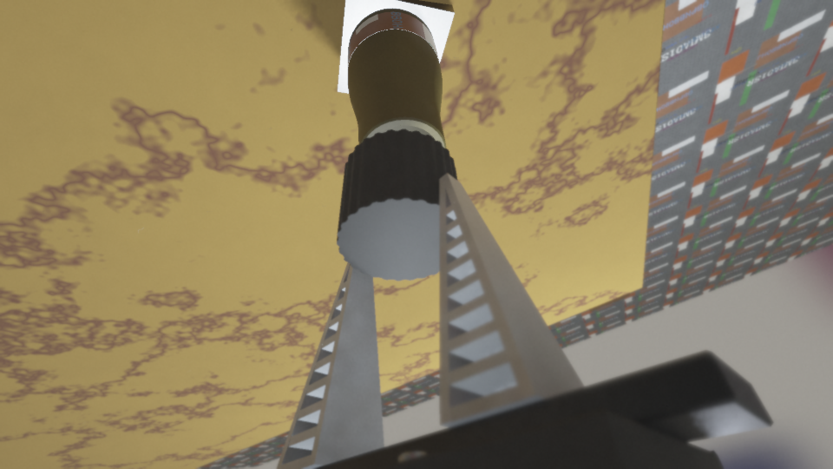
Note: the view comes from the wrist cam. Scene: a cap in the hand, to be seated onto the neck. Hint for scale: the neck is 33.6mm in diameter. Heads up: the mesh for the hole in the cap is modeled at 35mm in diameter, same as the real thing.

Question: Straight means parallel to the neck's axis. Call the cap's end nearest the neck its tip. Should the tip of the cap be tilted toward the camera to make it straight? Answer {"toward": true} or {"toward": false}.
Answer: {"toward": true}
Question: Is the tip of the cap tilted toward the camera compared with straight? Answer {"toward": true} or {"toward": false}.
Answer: {"toward": false}
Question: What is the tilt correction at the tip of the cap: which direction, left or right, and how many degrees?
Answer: Left, 3°
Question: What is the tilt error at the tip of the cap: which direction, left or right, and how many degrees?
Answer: Right, 3°
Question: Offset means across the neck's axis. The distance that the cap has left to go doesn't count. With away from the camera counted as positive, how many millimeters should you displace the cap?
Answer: 1.7 mm
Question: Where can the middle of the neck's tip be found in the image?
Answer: (403, 155)
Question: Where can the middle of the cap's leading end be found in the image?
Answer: (400, 176)
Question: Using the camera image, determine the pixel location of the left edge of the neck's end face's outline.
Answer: (361, 160)
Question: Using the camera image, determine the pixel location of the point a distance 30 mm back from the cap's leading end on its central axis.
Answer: (401, 240)
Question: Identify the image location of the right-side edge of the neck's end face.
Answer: (444, 151)
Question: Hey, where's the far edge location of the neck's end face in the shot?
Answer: (405, 185)
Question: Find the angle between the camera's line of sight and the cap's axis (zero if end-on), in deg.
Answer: 41°
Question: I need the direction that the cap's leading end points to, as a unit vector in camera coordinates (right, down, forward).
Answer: [-0.03, -0.77, 0.63]
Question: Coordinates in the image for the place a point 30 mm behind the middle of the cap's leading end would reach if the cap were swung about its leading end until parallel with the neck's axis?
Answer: (406, 243)
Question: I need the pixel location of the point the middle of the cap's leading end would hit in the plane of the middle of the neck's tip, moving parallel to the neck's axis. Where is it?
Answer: (398, 152)
